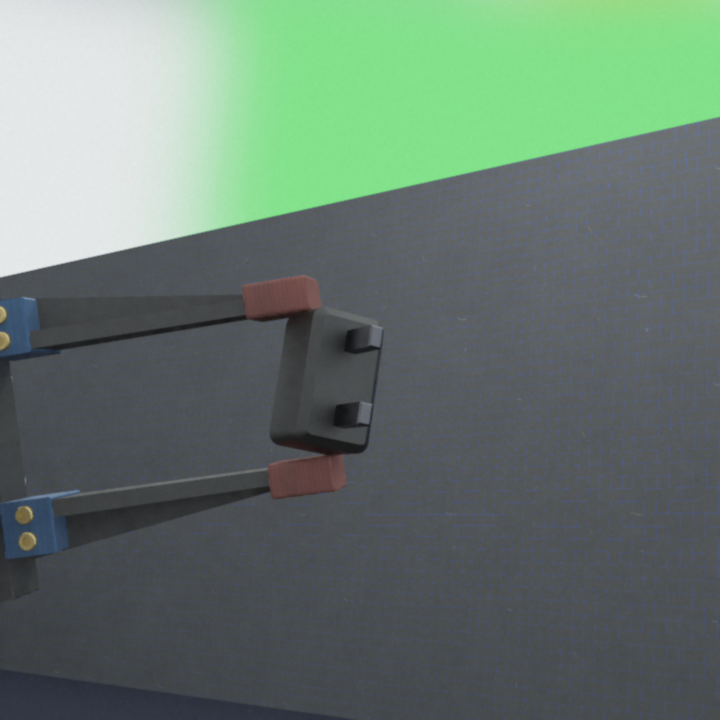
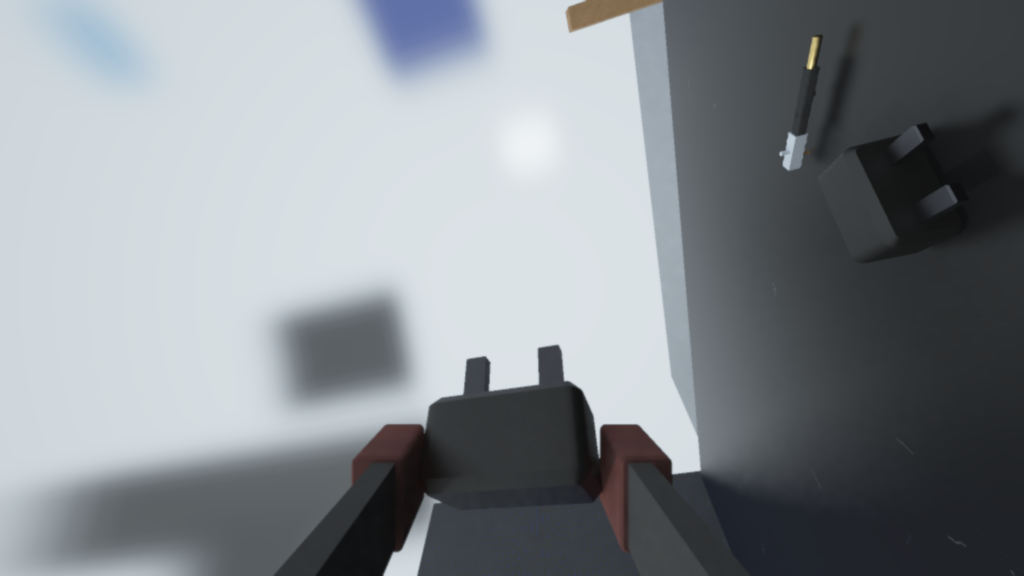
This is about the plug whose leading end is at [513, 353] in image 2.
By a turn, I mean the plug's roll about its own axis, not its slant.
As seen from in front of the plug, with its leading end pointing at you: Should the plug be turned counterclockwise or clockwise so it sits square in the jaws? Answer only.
Counterclockwise

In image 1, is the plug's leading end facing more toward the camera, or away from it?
Toward

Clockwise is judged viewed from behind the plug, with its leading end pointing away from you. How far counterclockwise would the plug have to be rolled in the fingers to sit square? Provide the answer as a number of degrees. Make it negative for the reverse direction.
-18
